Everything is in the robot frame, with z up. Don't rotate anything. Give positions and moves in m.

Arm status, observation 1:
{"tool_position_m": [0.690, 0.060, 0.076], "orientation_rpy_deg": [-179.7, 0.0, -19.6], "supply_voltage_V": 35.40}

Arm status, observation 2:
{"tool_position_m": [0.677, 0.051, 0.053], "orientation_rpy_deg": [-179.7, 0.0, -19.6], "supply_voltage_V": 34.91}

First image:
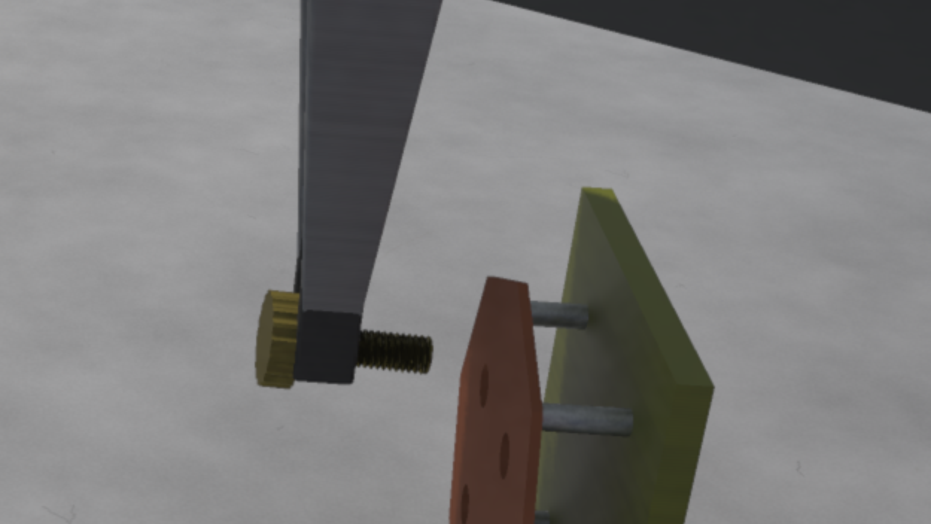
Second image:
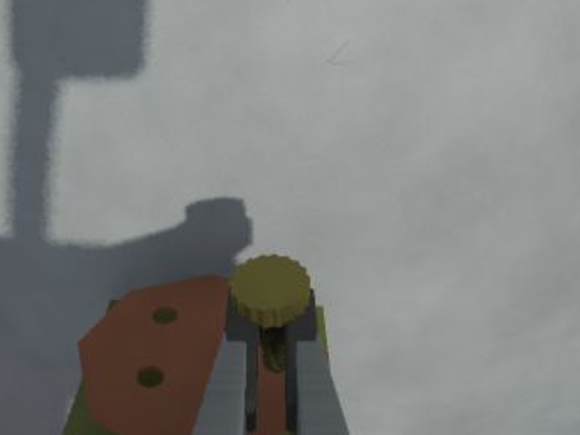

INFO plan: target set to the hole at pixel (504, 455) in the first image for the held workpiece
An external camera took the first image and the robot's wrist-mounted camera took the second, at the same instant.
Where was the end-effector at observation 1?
[0.690, 0.060, 0.076]
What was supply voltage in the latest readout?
34.91 V
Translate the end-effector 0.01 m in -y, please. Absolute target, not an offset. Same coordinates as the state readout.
[0.677, 0.041, 0.053]
